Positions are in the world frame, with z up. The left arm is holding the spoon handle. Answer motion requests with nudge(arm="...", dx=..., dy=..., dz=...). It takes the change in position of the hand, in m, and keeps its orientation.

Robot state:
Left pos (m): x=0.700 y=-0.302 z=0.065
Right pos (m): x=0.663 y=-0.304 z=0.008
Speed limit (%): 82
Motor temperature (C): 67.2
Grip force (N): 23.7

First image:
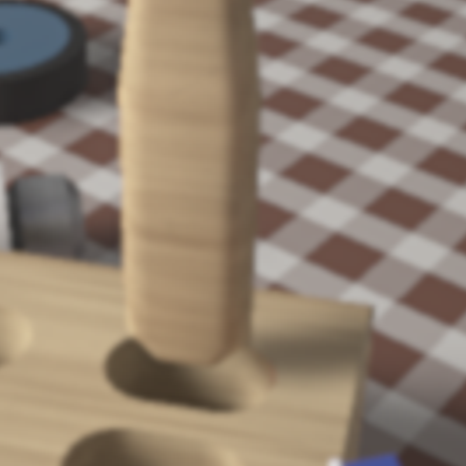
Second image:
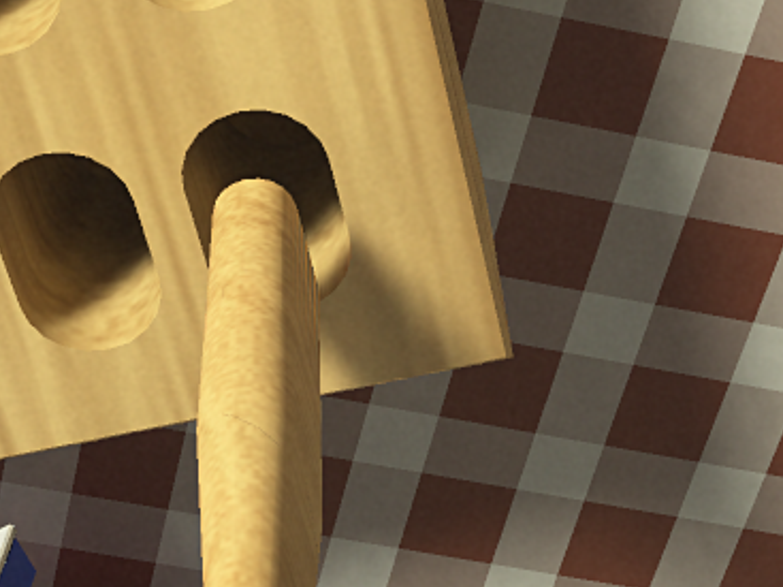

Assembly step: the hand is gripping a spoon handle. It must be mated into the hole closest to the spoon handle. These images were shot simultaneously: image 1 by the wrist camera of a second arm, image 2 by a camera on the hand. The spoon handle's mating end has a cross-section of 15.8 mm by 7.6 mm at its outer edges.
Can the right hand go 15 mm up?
nudge(arm="right", dx=0.000, dy=0.000, dz=0.015)
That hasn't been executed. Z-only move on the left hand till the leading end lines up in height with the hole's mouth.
nudge(arm="left", dx=0.000, dy=0.000, dz=-0.003)
